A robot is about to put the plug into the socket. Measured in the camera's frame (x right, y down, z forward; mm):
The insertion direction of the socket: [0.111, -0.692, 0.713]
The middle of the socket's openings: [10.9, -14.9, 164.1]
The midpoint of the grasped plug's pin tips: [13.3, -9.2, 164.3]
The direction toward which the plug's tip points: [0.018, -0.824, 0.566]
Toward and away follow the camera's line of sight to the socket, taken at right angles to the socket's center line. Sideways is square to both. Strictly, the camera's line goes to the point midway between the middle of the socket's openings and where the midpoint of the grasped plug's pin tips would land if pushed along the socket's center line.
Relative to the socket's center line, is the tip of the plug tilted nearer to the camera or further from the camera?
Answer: nearer
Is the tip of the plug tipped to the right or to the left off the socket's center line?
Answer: left
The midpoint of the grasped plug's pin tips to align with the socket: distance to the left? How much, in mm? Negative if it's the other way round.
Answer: +3.0
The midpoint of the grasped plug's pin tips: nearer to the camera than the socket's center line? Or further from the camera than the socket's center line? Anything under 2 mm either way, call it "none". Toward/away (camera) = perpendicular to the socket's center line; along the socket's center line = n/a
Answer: further
